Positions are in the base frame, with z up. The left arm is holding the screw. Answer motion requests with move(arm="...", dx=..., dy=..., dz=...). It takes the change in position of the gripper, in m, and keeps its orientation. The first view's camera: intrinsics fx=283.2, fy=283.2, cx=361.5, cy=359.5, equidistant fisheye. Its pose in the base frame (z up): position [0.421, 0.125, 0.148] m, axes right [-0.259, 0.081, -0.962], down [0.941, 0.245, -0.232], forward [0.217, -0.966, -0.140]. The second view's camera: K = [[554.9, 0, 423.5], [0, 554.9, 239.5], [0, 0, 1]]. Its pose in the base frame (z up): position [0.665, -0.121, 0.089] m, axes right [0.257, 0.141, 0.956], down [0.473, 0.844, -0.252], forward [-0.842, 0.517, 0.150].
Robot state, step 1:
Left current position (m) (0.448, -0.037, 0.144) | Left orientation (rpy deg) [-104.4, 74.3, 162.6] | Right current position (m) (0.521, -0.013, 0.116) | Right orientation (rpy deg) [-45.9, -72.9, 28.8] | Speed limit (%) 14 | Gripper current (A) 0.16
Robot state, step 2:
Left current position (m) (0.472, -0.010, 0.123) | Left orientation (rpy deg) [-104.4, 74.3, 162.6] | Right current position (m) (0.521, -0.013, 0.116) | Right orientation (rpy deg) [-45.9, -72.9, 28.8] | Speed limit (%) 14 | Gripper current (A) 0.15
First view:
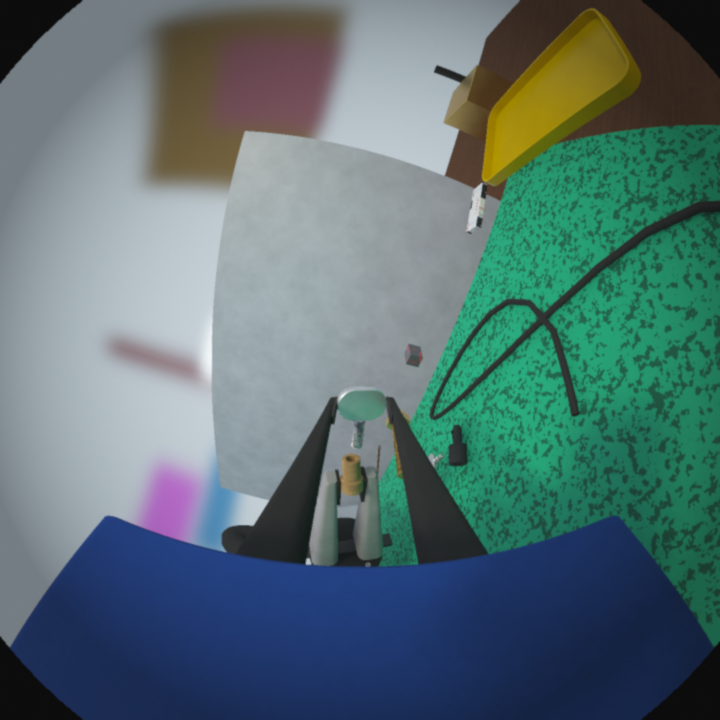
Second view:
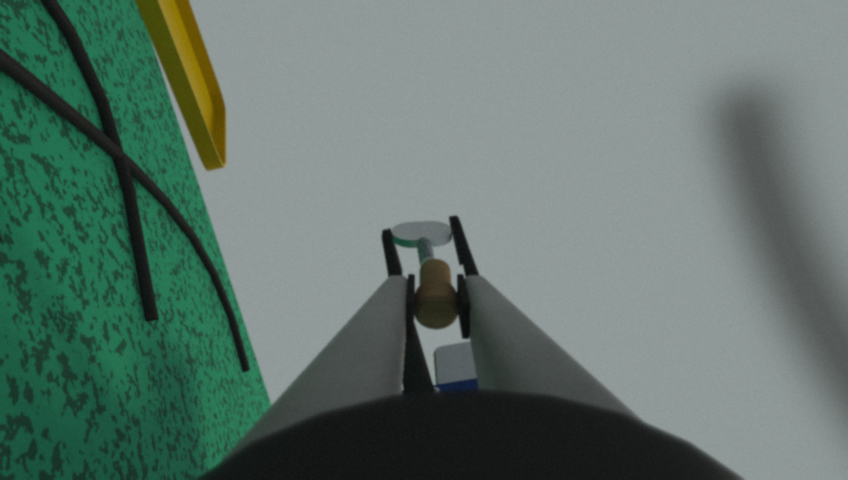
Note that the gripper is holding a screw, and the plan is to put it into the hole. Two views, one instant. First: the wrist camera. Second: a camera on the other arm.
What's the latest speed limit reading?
14%
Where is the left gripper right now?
(0.472, -0.010, 0.123)
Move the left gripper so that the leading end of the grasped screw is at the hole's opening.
move(arm="left", dx=0.011, dy=-0.004, dz=0.000)
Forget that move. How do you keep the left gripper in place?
move(arm="left", dx=0.000, dy=0.000, dz=0.000)
